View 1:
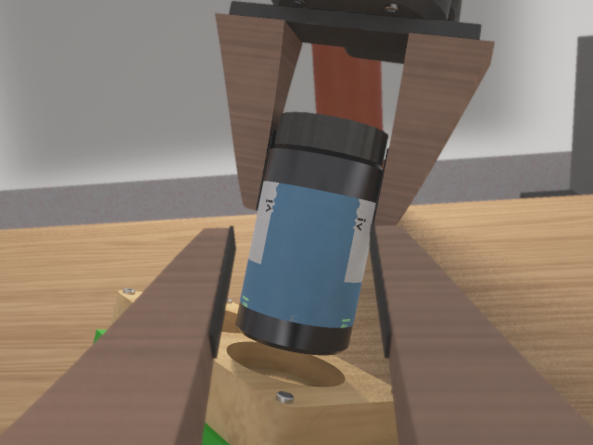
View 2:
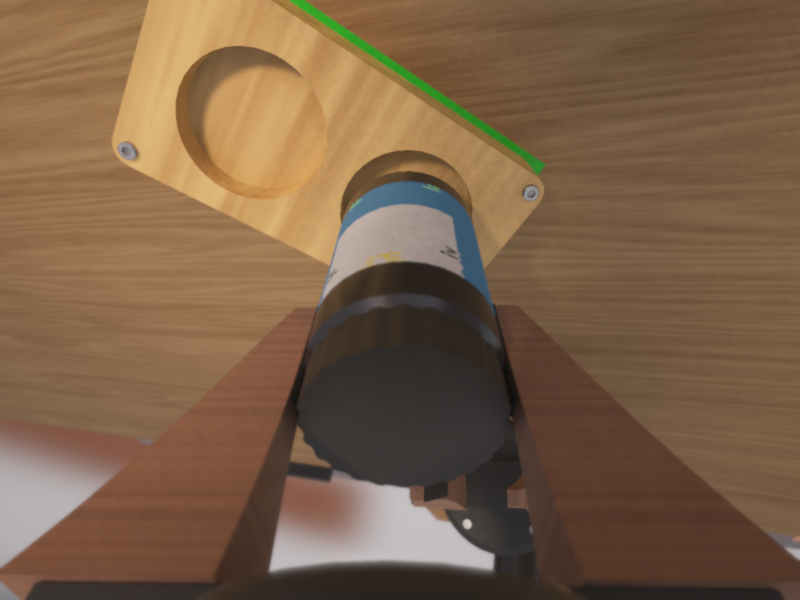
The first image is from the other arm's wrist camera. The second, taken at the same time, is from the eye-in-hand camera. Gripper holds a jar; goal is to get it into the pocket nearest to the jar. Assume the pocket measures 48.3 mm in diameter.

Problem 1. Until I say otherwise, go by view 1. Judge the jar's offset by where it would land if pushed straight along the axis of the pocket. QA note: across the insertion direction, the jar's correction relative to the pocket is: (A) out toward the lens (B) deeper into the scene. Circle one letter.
B
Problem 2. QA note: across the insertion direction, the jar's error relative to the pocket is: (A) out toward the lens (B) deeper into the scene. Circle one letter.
A
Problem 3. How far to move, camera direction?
1 mm away from the camera.
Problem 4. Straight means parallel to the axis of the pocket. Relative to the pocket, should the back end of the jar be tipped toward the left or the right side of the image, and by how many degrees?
Toward the right side, 3 degrees
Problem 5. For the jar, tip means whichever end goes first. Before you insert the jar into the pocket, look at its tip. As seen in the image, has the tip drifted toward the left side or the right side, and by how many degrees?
The right side, 3 degrees
